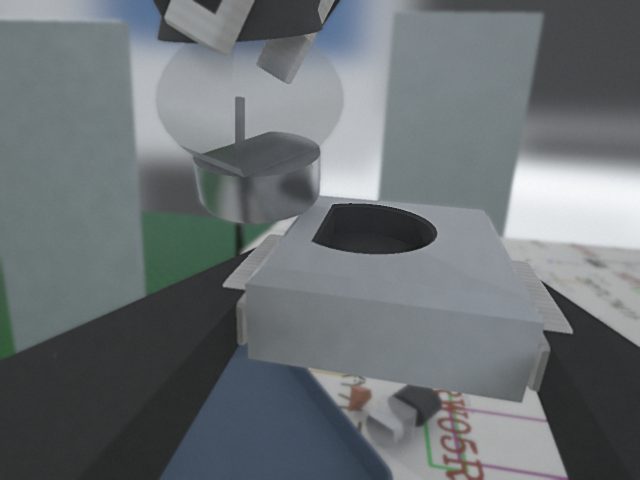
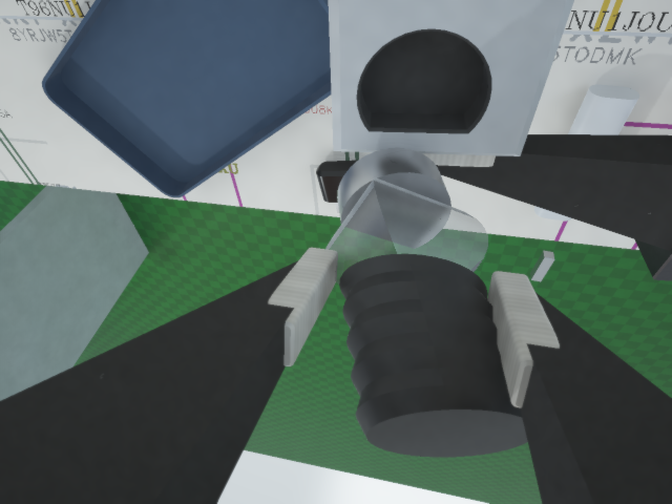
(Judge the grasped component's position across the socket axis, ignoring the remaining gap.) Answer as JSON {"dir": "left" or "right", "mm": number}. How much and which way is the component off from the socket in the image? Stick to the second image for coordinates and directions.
{"dir": "left", "mm": 8.4}

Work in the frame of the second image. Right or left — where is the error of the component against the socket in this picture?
Left

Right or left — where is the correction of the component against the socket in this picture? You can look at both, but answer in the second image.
Right

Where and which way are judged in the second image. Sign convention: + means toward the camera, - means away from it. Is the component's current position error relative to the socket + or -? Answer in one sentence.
The error is -.

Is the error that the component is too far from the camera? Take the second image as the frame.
Yes

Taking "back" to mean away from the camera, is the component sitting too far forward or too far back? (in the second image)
too far back

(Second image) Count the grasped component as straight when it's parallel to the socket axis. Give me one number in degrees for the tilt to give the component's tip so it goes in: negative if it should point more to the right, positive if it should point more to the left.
-10°

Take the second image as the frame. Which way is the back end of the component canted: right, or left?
It's canted right.

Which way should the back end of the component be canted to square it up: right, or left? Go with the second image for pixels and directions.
It should be canted left.

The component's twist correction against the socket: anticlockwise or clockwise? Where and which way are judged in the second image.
The twist correction is anticlockwise.
